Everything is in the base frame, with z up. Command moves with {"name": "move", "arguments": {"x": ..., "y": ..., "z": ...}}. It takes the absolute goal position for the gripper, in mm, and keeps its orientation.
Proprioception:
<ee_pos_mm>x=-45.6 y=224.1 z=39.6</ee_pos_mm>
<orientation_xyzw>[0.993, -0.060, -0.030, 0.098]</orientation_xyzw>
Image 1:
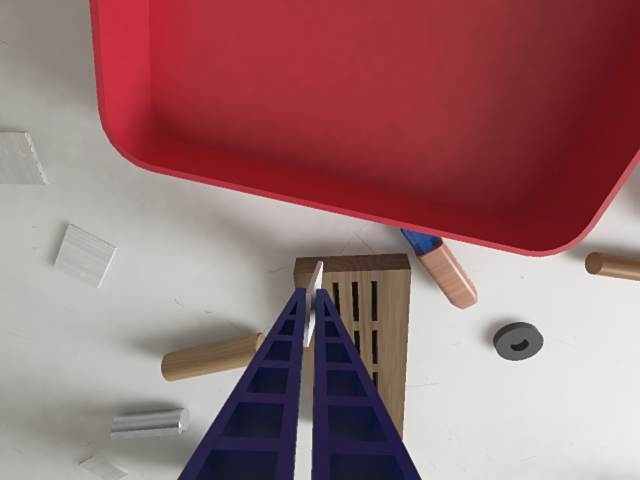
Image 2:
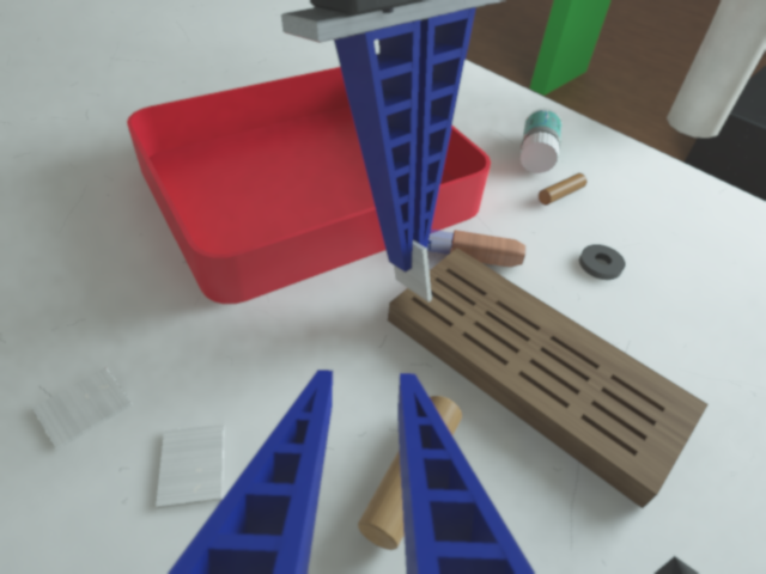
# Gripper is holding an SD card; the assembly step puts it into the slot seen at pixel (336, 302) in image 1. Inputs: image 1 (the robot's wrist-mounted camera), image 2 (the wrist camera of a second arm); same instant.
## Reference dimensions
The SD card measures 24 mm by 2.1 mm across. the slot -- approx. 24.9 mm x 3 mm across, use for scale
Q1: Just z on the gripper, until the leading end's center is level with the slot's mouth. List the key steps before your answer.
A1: Now at x=-45.6 y=224.1 z=39.6
Move by x=0.0 y=0.0 z=-3.3
x: -45.6 + 0.0 = -45.6
y: 224.1 + 0.0 = 224.1
z: 39.6 - 3.3 = 36.3
Final answer: {"name": "move", "arguments": {"x": -45.6, "y": 224.1, "z": 36.3}}
